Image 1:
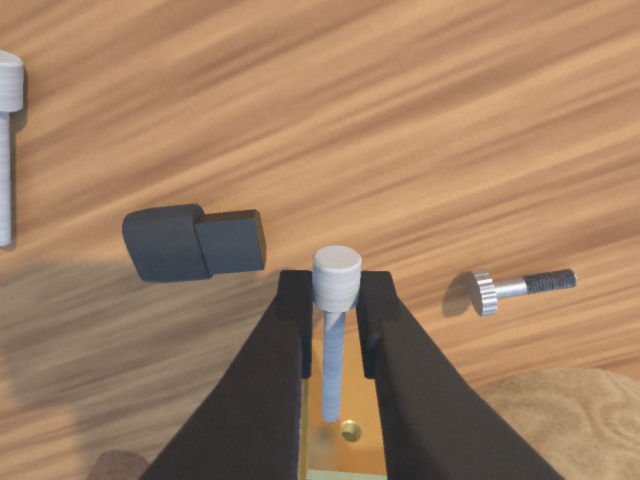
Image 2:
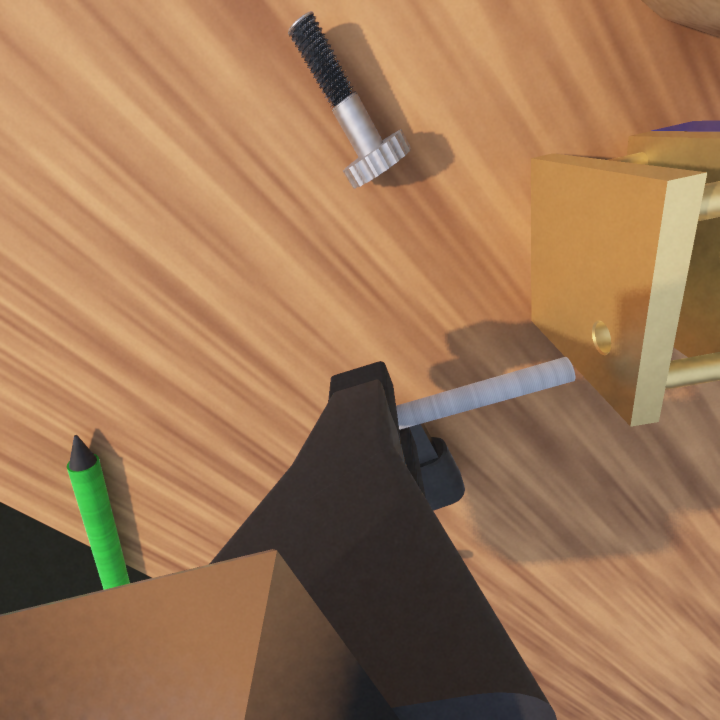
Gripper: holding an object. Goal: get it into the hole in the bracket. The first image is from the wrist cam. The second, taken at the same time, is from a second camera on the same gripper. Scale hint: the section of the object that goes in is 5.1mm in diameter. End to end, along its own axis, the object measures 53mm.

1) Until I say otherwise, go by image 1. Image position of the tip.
(330, 413)
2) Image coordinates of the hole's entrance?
(351, 431)
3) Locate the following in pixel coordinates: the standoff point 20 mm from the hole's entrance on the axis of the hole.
(365, 385)
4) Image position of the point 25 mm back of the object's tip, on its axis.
(333, 349)
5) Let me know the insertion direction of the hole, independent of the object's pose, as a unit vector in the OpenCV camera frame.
[-0.15, 0.85, 0.51]
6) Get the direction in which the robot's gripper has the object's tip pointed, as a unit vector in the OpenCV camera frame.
[-0.01, 0.87, 0.50]
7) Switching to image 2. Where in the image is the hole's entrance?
(601, 337)
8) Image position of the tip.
(569, 368)
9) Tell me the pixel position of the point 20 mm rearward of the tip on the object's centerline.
(471, 396)
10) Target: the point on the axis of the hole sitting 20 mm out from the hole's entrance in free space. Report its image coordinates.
(494, 357)
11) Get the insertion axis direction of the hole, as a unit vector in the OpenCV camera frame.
[0.98, -0.19, -0.09]
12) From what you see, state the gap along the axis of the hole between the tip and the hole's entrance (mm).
5
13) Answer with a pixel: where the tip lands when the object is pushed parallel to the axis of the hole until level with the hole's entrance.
(594, 364)
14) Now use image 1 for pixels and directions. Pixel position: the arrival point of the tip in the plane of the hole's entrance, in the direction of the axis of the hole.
(327, 424)
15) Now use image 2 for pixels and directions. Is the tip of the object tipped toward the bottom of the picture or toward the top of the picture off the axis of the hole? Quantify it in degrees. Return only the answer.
6 degrees up
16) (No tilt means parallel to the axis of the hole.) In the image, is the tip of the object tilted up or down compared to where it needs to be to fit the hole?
up
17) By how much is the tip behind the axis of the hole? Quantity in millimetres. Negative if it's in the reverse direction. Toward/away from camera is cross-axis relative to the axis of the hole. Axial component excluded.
5
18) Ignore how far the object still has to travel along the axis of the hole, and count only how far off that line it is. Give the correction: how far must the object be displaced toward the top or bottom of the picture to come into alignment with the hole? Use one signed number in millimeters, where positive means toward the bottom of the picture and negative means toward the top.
-5 mm
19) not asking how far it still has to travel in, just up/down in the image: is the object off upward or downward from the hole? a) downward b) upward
a
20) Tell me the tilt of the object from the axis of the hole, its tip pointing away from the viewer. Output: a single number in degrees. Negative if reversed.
-5
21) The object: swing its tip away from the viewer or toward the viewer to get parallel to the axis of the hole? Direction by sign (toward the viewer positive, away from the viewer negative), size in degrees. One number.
-5
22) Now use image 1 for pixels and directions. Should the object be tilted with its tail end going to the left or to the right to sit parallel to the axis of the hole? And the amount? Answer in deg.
8 degrees right
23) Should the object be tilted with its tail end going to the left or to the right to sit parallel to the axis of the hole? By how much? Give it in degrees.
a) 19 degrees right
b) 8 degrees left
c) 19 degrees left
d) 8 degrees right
d
